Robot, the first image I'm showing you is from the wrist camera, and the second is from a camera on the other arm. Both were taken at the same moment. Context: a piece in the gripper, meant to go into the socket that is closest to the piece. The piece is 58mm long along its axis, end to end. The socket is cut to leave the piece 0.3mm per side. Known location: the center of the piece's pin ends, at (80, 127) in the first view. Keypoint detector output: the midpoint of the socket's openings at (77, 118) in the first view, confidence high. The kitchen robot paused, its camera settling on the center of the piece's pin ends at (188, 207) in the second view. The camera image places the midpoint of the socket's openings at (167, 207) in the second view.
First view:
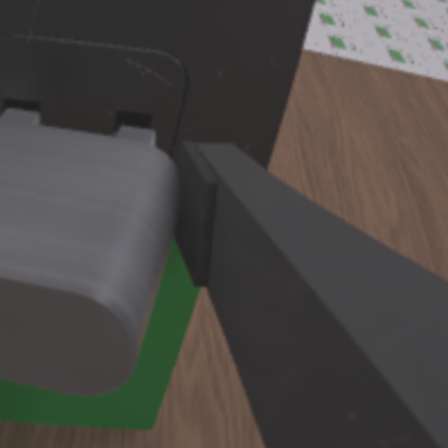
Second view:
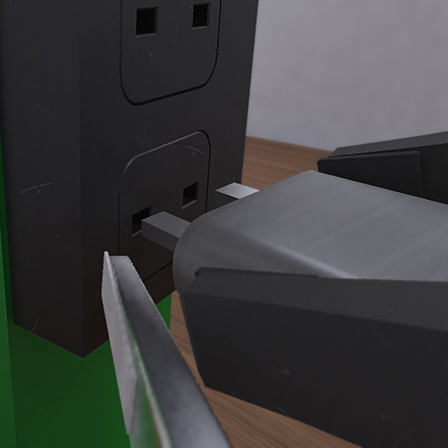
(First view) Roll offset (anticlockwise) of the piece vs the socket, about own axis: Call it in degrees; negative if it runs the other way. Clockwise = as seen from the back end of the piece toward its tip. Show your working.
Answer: Across its tip, its midline runs from (8, 116) to (154, 139)
Matched to the socket, that would run from (8, 109) to (153, 146)
So it's rolled about 6° anticlockwise
Answer: +6
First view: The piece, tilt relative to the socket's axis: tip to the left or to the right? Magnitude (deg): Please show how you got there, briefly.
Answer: Tip at (80, 127)
30 mm back along its center line: (33, 211)
If it were straight, that would be at (91, 223)
The difference has a component of 56.4 px to the left
At about 6.41 px/mm, that's 56.4 / 6.41 = 8.8 mm
Its back end leans asin(8.8 / 30) = 17° that way, so its tip points to the right
Answer: right, 17°
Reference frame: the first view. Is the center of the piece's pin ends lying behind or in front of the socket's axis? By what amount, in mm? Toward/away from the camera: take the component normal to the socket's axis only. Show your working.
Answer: The first view: tip at (80, 127), socket at (77, 118)
The second view: tip at (188, 207), socket at (167, 207)
Let g be the gap along the axis, d the offset away from the first view's camera, and s the offset to the right in the first view
s ≈ 0.4 mm
In the first view it looks 1.8 mm out along the axis: 0.49 g + 0.87 d = 1.8
In the second view it looks 4.6 mm out along the axis: 0.88 g + 0.29 d + 0.37 s = 4.6
Solving: g = 5.4 mm, d = -1.0 mm
Answer: in front, 1.0 mm
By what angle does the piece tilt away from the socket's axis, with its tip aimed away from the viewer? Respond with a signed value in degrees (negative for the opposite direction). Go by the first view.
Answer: +5
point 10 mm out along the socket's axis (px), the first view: (80, 145)
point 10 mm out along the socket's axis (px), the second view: (206, 216)
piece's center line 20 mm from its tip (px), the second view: (258, 235)
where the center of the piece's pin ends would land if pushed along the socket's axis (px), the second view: (167, 202)
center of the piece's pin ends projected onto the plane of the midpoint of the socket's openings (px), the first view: (78, 113)
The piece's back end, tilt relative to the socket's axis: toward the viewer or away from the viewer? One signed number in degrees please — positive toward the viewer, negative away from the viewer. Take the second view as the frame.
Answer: +17
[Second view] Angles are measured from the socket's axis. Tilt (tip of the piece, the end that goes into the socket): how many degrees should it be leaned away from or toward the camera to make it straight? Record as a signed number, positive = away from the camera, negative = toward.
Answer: -17°
